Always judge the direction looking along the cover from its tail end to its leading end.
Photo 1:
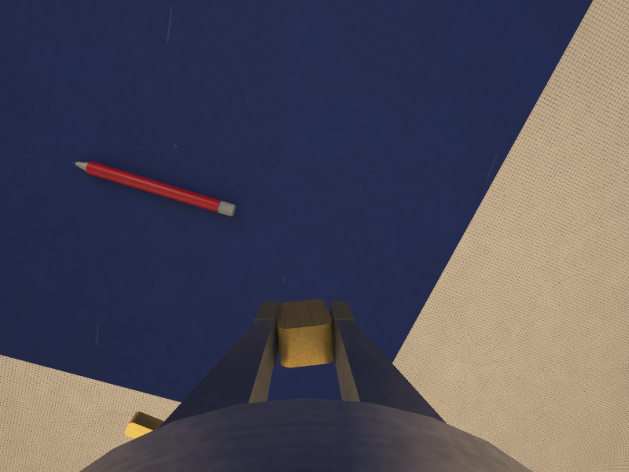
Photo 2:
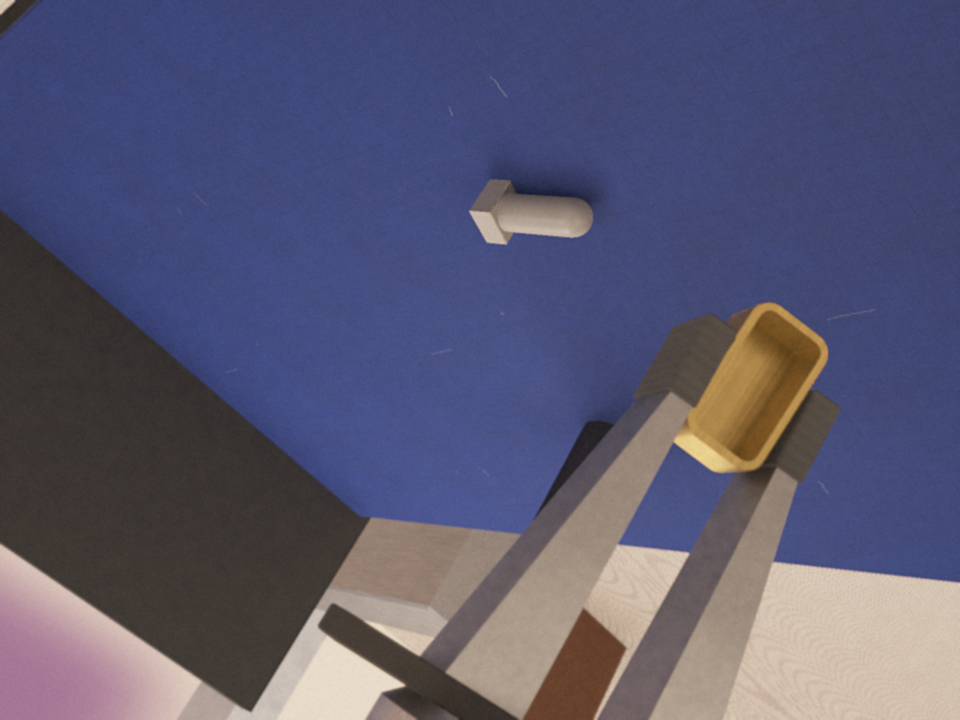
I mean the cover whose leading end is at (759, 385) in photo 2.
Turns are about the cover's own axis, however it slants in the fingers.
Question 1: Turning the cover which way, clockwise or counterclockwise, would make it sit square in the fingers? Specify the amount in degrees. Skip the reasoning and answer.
3.0 degrees clockwise
